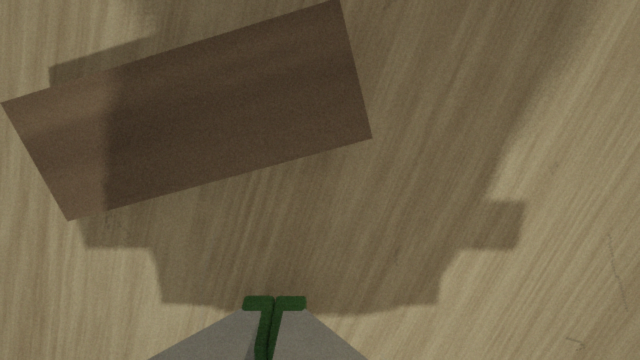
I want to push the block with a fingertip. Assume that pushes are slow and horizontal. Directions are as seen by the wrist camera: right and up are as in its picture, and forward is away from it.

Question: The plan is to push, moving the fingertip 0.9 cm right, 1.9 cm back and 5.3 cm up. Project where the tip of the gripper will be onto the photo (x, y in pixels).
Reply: [311, 71]

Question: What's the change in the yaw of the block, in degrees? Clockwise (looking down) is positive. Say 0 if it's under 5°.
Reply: -36

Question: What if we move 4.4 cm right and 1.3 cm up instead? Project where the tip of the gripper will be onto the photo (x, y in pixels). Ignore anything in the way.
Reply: [459, 261]
